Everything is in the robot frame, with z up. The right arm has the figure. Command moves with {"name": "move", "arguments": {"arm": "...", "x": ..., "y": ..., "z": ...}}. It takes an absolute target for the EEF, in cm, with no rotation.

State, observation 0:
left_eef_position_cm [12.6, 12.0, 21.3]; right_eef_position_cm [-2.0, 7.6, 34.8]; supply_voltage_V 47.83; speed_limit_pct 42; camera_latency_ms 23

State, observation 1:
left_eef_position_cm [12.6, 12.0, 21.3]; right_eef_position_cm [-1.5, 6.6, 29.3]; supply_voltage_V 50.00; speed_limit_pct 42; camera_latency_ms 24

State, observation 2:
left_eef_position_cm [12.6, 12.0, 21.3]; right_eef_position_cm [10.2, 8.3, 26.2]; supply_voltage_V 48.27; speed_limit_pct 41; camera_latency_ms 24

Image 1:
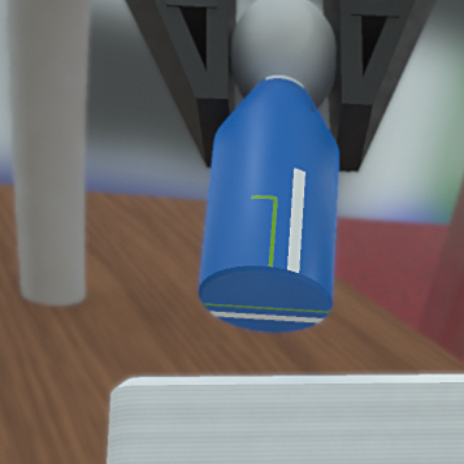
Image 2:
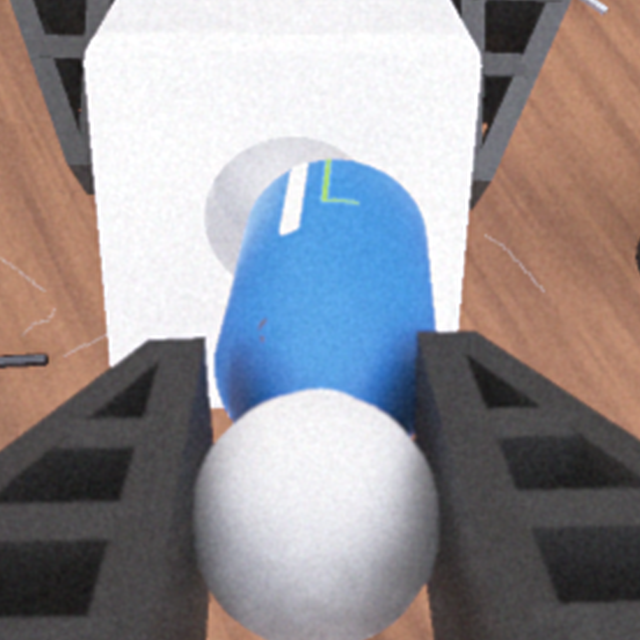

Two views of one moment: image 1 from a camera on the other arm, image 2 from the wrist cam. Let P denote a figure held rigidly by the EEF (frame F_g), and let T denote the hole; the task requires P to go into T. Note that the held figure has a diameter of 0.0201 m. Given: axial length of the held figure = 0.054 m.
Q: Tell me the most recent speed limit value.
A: 41%
